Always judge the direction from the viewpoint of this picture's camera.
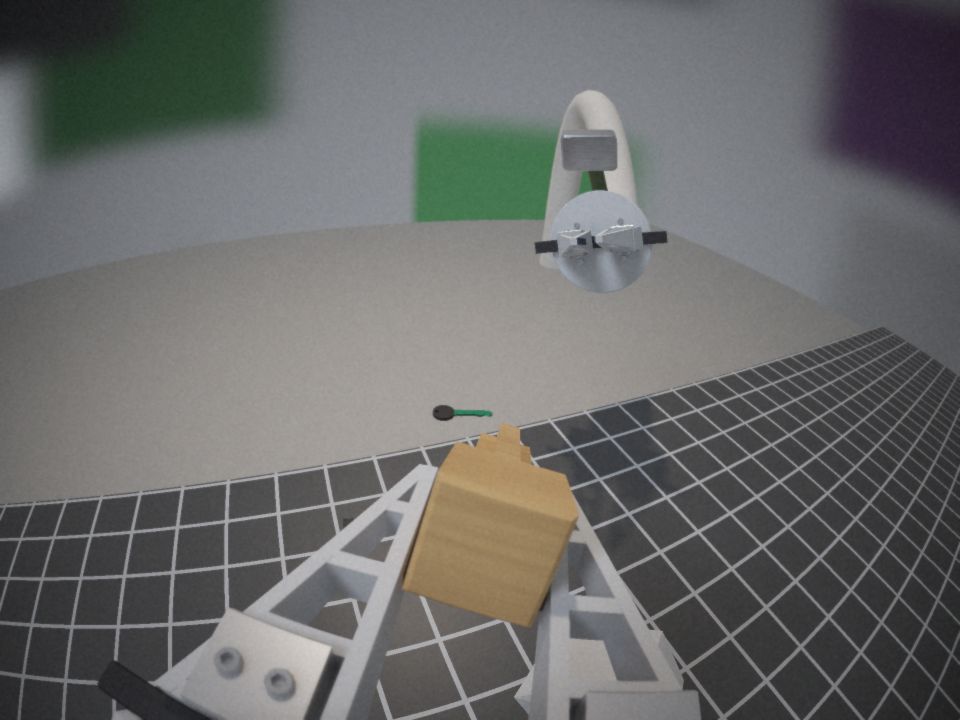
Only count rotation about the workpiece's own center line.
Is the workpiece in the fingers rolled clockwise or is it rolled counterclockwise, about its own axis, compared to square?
Clockwise
